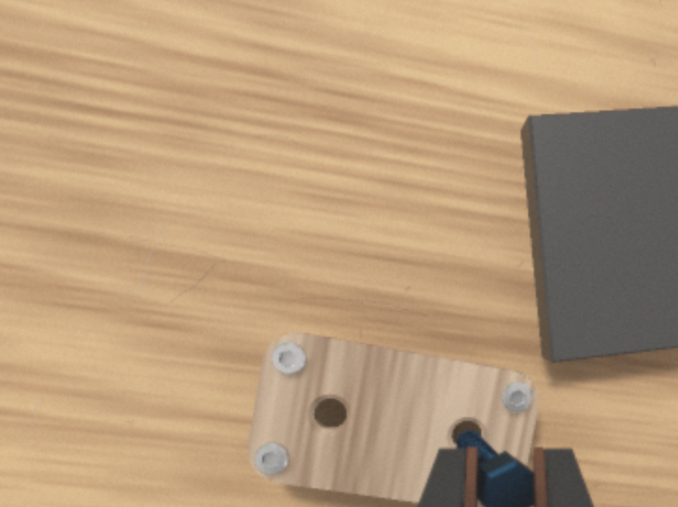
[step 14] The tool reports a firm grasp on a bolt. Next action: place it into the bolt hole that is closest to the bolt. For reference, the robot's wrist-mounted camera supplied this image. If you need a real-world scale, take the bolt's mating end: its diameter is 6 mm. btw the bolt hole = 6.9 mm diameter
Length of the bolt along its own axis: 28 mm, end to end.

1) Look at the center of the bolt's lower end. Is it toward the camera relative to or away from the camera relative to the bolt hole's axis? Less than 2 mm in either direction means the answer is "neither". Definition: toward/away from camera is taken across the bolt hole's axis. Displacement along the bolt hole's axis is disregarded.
neither
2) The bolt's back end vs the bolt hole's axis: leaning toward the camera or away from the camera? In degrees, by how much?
away, 5°
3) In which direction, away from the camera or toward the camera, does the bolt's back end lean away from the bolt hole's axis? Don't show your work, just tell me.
away
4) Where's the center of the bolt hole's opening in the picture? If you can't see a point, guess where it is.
(467, 436)
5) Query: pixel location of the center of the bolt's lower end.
(468, 442)
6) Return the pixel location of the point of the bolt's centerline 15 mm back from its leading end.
(489, 466)
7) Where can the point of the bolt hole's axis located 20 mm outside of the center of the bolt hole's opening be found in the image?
(473, 464)
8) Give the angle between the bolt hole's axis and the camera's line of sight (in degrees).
15°
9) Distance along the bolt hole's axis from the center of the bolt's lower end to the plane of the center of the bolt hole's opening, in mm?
4 mm
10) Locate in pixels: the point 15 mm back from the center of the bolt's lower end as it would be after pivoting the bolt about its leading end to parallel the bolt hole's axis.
(473, 464)
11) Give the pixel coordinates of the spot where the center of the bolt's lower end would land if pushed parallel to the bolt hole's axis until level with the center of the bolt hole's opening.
(467, 438)
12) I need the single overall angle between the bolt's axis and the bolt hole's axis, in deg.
12°
